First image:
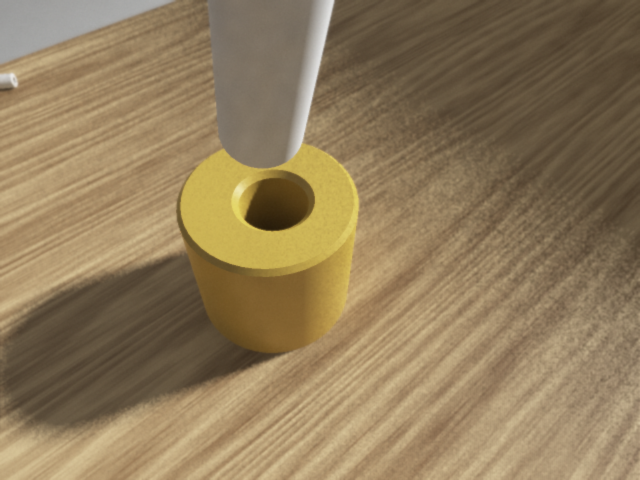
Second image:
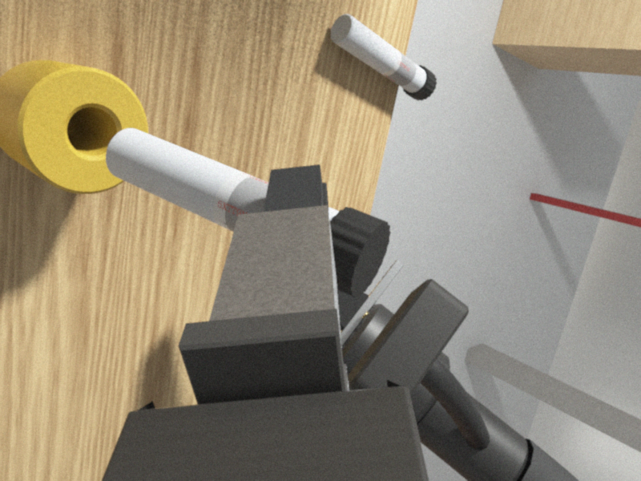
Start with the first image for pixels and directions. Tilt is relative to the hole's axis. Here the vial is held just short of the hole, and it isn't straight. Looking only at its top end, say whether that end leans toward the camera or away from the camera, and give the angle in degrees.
Toward the camera, 18°
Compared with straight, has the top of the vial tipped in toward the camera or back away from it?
It has tipped 18 degrees in toward the camera.
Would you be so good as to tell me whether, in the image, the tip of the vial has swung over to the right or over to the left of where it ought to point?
It has swung 5° over to the left.
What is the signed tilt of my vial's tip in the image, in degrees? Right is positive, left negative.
-5°
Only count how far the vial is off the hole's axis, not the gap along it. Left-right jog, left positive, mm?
-2.0 mm
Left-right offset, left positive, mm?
2.0 mm
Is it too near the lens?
Yes
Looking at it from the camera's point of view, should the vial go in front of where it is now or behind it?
behind
